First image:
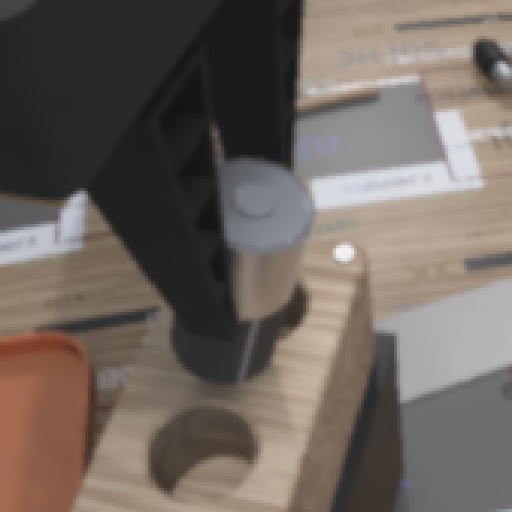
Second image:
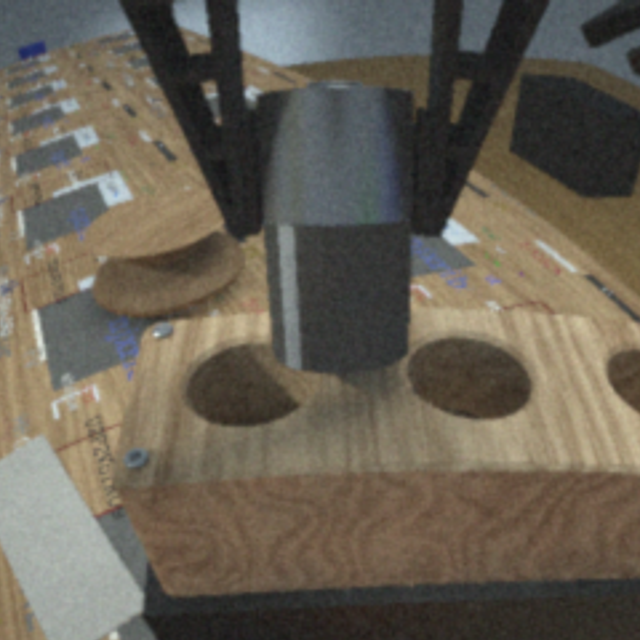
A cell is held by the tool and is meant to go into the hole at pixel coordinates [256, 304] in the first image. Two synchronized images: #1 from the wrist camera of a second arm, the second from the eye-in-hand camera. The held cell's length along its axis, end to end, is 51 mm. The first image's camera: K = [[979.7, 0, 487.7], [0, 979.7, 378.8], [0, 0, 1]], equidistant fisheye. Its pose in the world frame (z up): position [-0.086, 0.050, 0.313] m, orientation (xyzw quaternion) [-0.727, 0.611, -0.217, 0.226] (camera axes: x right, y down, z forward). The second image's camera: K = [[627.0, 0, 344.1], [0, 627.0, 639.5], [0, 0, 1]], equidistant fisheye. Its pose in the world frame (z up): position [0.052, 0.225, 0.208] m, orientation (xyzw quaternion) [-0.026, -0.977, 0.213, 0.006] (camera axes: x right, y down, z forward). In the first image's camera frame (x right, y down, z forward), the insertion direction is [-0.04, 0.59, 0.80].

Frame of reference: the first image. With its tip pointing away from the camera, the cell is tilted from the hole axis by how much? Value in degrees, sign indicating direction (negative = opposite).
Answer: 9

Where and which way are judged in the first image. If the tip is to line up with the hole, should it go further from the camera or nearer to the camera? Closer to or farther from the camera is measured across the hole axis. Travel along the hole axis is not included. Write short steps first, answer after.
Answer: The first image: tip at (222, 339), hole at (256, 304)
The second image: tip at (340, 349), hole at (250, 377)
Let g be the gap along the axis, d the offset away from the first image's camera, and s the offset to the right in the first image
s ≈ -10.5 mm
In the first image it looks -6.4 mm out along the axis: 0.67 g + 0.74 d + 0.02 s = -6.4
In the second image it looks 2.8 mm out along the axis: 0.76 g - 0.23 d + 0.61 s = 2.8
Solving: g = 7.5 mm, d = -15.2 mm
=> Further

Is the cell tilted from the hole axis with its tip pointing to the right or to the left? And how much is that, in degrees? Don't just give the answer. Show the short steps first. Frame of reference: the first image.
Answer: Tip at (222, 339)
50 mm back along its center line: (254, 202)
If it were straight, that would be at (182, 186)
The difference has a component of 66.1 px to the right
At about 4.89 px/mm, that's 66.1 / 4.89 = 13.5 mm
Its tail end leans asin(13.5 / 50) = 16° that way, so its tip points to the left
=> 16 degrees left
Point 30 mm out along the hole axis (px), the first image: (239, 221)
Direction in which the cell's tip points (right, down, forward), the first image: [-0.34, 0.52, 0.78]
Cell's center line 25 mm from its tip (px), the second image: (337, 224)
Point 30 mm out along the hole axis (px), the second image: (231, 252)
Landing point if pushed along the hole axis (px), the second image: (341, 378)
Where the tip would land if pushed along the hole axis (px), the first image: (227, 358)
